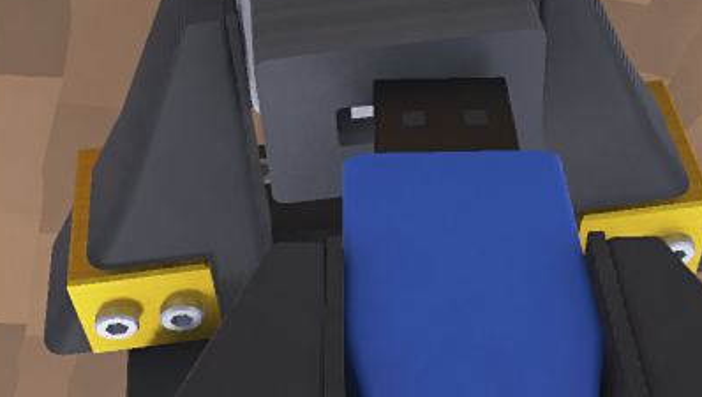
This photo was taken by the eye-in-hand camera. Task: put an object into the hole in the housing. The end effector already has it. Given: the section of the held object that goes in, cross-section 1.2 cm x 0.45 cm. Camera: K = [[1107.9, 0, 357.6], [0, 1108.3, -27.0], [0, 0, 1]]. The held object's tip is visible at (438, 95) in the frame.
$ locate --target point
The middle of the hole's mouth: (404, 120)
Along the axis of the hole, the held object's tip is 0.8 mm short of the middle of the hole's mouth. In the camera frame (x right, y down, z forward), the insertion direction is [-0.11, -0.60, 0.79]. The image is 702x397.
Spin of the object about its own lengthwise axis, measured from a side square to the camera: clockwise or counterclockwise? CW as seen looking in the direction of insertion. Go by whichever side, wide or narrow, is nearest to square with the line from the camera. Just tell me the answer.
Clockwise
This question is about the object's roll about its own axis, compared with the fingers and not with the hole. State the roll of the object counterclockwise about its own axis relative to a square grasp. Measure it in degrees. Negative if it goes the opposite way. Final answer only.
0
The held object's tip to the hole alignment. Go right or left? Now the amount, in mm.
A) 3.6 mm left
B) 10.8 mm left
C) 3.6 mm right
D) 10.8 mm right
A
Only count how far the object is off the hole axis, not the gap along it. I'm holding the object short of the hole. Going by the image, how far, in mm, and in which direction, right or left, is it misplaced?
3.6 mm, right
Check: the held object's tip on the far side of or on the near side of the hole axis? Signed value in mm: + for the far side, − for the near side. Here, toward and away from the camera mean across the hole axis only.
-2.9
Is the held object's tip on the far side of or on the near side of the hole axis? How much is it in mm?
Near side, 2.9 mm
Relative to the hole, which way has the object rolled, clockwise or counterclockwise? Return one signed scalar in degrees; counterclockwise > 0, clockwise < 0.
-3
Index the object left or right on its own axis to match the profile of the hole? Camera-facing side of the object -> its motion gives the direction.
Left
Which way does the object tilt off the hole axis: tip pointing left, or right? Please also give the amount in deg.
Right, 5°
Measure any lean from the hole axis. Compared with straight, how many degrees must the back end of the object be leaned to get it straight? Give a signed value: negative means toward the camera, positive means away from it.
+5°
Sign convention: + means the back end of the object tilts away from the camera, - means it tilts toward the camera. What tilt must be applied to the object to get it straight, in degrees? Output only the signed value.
+5
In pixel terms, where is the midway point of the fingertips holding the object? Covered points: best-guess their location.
(461, 297)
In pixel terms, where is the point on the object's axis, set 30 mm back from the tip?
(472, 375)
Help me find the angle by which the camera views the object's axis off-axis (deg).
40°
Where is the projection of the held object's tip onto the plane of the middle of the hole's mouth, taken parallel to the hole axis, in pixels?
(436, 89)
